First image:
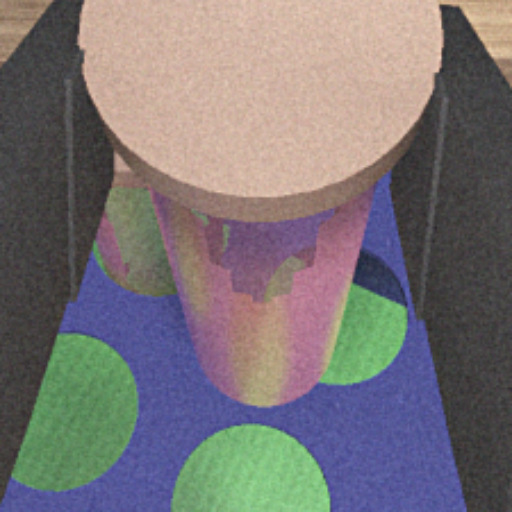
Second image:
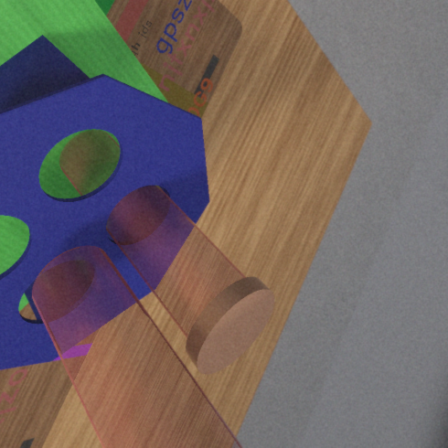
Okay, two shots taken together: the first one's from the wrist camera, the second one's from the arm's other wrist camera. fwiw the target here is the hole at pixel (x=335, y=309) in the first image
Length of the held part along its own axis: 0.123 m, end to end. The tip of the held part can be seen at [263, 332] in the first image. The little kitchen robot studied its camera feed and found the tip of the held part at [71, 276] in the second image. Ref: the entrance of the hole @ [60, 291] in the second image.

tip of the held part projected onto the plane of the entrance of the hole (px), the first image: [262, 345]
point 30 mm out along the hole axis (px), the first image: [350, 261]
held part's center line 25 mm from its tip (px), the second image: [99, 323]

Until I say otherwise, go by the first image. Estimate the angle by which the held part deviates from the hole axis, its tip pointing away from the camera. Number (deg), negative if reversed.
3

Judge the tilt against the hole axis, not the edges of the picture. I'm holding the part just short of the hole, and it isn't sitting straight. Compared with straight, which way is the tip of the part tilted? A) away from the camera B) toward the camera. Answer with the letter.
A
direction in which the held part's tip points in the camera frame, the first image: [0.02, 0.51, 0.86]

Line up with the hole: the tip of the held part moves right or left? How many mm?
13 mm right

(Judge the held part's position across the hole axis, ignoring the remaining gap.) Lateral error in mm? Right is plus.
-13 mm
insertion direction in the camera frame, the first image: [-0.01, 0.54, 0.84]
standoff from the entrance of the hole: 10 mm

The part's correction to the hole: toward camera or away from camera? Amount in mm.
Away from camera, 11 mm.

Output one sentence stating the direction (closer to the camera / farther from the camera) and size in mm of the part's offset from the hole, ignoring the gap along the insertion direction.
The part is 11 mm closer to the camera.
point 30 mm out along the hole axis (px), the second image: [91, 348]
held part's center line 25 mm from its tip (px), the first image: [263, 299]
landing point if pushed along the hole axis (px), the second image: [61, 259]
